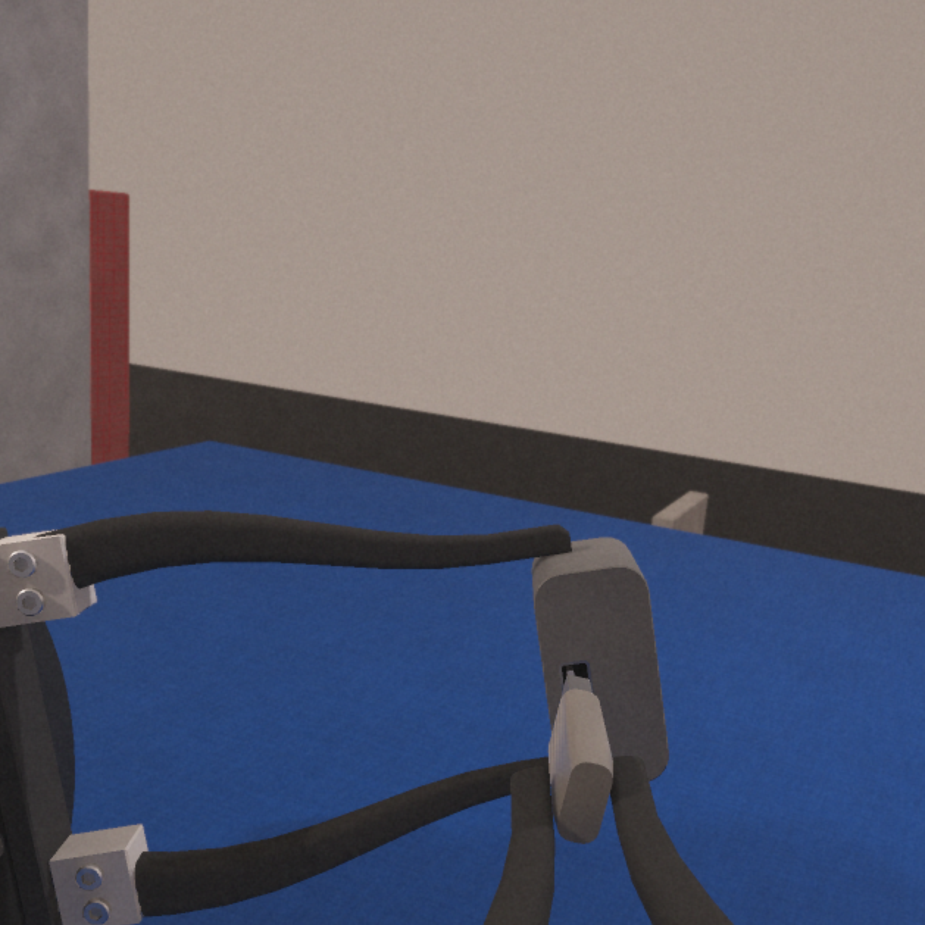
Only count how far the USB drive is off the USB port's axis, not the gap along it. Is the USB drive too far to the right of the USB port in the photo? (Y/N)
N
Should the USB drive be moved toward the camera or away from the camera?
away from the camera
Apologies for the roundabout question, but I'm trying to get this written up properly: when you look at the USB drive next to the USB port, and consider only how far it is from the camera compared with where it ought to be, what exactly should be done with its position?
Move it farther from the camera
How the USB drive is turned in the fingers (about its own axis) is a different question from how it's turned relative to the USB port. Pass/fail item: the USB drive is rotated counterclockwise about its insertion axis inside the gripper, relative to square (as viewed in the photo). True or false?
False
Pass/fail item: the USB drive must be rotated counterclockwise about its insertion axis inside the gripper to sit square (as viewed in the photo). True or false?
True
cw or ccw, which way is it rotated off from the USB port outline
cw
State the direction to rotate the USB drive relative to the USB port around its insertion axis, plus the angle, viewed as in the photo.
counterclockwise, 22°
